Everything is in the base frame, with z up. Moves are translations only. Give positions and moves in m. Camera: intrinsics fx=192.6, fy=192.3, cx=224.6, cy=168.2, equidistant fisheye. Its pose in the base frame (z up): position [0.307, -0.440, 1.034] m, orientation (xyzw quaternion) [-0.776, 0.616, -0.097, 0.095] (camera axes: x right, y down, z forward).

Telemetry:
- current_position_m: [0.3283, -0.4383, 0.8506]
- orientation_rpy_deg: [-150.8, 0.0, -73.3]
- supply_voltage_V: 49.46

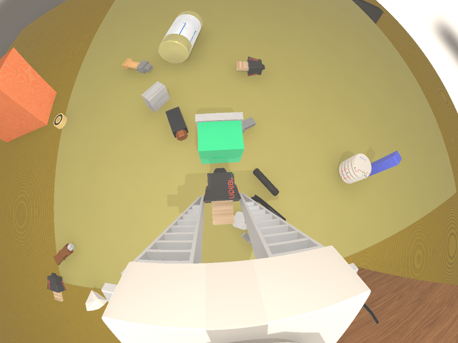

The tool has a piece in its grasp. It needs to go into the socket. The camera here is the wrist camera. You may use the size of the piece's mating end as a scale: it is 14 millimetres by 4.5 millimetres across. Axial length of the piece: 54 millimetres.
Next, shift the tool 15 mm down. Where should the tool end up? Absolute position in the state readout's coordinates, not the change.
[0.3283, -0.4383, 0.8356]
